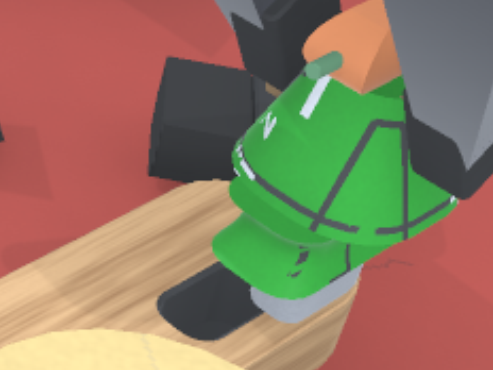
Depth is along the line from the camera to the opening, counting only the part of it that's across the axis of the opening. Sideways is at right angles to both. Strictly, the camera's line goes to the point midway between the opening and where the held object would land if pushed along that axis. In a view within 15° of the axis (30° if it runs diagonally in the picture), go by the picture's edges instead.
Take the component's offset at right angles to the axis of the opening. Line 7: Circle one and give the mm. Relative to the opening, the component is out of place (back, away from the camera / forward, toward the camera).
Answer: Back, away from the camera, 7.8 mm

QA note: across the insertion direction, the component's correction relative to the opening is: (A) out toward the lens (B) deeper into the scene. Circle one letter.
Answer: A

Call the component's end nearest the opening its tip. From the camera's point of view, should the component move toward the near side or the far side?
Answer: Toward the near side.

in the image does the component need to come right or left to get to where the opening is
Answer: left

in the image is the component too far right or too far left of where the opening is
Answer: too far right
